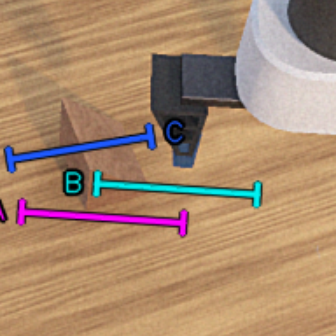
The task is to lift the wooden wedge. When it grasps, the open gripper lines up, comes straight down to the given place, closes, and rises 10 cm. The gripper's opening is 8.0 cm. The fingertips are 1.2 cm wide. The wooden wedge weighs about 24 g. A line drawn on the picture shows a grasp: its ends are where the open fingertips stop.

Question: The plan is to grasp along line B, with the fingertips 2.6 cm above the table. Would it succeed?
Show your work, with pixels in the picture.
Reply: Open fingertips: (97, 183) and (257, 194)
Way in: a finger hits the wooden wedge at (83, 153).
Answer: No
